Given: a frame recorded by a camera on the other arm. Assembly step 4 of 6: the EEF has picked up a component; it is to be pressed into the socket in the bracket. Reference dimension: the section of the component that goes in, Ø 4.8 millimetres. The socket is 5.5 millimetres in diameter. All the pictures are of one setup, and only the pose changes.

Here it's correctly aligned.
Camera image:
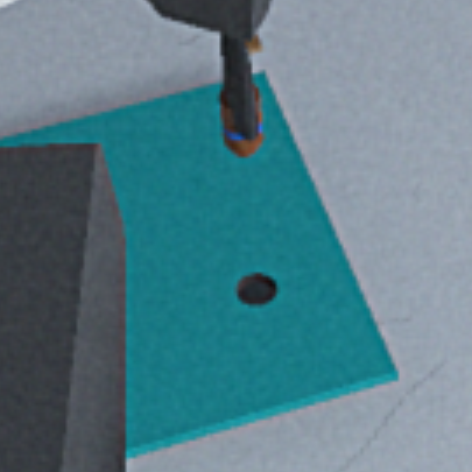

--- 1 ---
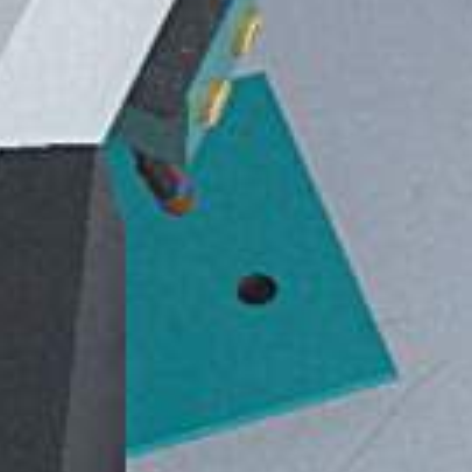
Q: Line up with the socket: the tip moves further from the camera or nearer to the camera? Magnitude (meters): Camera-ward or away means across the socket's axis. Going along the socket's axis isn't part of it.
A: Nearer, 0.0045 m
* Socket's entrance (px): (256, 289)

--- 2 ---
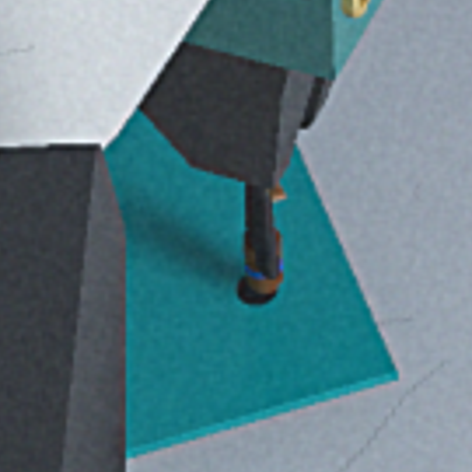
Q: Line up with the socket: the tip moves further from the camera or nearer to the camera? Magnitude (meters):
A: Further, 0.0006 m
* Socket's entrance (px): (256, 289)

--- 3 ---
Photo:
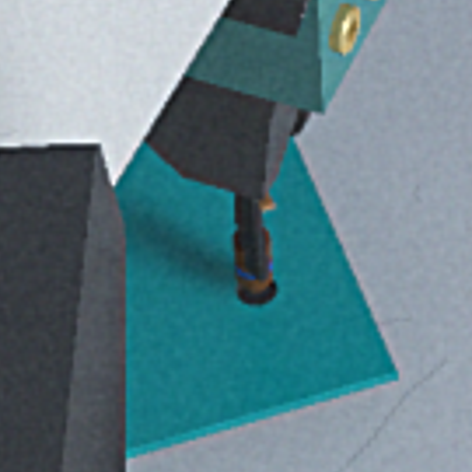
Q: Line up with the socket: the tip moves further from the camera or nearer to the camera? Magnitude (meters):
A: Further, 0.0002 m
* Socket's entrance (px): (256, 289)

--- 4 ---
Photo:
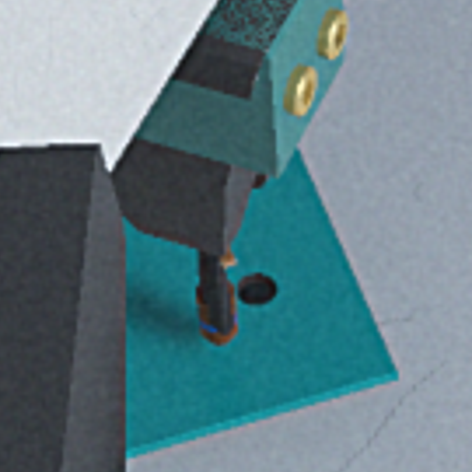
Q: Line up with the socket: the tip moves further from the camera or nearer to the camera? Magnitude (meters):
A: Further, 0.0089 m
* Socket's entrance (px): (256, 289)

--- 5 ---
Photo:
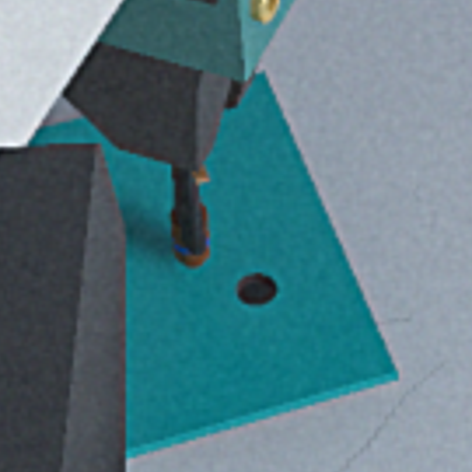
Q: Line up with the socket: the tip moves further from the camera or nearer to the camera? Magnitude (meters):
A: Nearer, 0.0061 m
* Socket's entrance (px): (256, 289)

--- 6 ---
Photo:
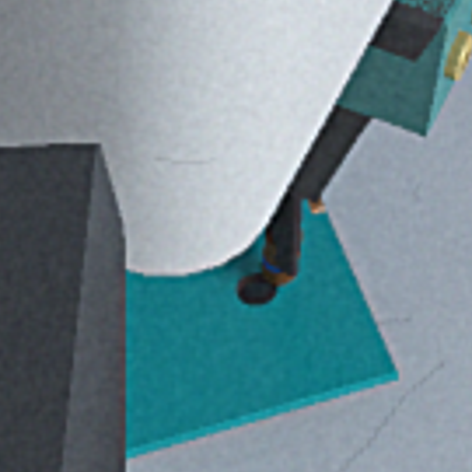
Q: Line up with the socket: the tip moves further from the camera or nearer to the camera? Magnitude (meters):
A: Nearer, 0.0012 m
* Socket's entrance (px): (256, 289)

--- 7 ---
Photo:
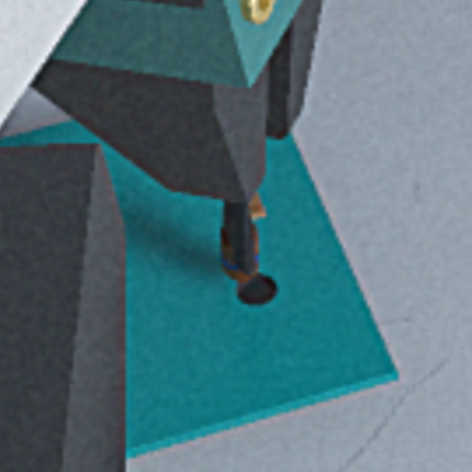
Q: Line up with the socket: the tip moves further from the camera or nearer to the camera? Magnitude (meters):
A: Nearer, 0.0021 m
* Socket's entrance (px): (256, 289)
